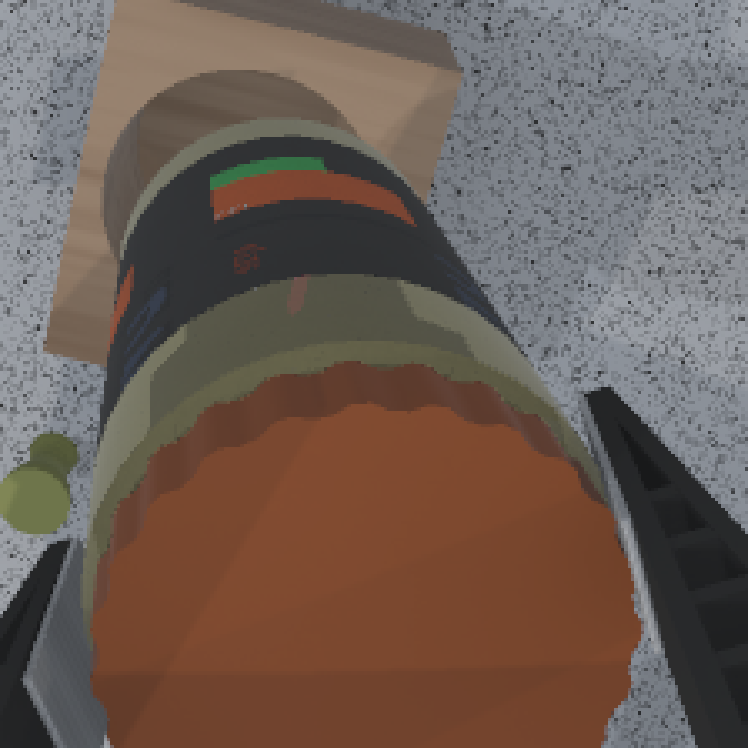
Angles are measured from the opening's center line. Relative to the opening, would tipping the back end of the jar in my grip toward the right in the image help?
No
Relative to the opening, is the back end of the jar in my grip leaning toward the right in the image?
Yes
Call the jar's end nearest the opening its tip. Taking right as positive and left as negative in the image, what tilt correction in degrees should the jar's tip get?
6°
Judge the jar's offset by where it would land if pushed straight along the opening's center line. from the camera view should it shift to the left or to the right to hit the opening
to the left
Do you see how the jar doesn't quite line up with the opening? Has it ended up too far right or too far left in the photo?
It's ended up too far right.
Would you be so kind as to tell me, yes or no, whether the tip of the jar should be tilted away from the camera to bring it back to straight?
No
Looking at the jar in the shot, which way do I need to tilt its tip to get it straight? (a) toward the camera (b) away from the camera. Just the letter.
a
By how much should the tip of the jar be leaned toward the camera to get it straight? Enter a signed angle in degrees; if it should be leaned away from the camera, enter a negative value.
3°
